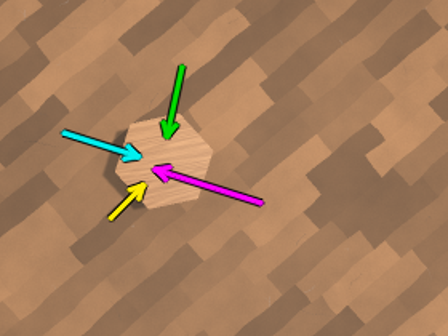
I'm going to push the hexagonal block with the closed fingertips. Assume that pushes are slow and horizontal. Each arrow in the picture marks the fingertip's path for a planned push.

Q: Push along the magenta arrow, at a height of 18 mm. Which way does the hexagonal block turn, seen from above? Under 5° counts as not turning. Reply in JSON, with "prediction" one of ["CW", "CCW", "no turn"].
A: {"prediction": "CW"}
